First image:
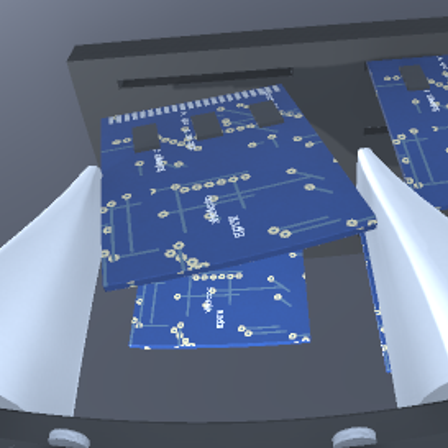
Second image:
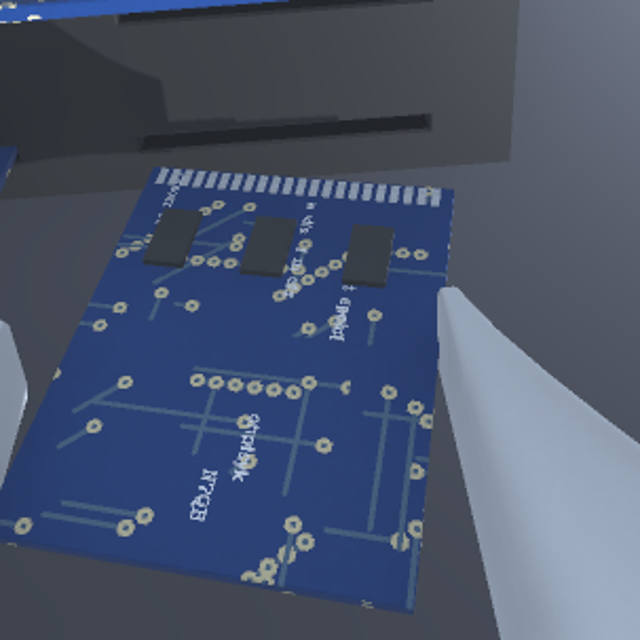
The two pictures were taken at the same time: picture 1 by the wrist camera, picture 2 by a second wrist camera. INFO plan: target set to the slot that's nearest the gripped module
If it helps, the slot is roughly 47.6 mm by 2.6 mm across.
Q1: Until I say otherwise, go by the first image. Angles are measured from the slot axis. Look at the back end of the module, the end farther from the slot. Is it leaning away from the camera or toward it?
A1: Toward it
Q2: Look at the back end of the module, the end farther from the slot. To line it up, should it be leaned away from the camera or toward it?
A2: Away
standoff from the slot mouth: 12.8 mm
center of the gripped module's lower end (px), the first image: (192, 103)
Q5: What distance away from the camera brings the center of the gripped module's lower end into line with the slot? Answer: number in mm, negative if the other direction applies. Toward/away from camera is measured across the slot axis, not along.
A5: +0.5
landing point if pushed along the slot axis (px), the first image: (196, 76)
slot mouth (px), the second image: (284, 133)
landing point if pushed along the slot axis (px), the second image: (296, 137)
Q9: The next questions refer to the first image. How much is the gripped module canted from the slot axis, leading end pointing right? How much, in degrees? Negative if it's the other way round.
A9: -11
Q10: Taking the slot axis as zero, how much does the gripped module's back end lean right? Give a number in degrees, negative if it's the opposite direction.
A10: +11
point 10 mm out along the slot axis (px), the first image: (201, 100)
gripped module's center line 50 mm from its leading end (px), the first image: (232, 223)
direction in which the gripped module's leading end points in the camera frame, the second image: [0.20, -0.63, 0.75]
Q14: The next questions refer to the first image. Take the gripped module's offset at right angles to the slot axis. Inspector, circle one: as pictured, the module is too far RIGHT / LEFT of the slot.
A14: Left
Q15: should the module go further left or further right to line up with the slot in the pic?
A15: further right
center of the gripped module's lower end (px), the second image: (299, 180)
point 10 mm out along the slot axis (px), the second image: (285, 166)
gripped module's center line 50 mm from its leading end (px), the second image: (212, 482)
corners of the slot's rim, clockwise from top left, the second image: (138, 137), (429, 115), (429, 129), (141, 151)
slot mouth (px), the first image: (204, 79)
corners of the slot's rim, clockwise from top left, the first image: (118, 81), (291, 68), (292, 76), (120, 89)
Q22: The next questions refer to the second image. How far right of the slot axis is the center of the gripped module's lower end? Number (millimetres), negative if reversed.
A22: +2.0
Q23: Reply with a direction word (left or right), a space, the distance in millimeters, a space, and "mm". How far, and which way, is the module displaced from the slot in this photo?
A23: right 2.0 mm
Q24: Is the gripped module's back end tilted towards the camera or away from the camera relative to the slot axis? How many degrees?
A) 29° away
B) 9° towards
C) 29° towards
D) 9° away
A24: D
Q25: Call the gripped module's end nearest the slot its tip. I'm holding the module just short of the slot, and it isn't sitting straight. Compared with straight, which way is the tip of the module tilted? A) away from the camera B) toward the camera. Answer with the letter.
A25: B
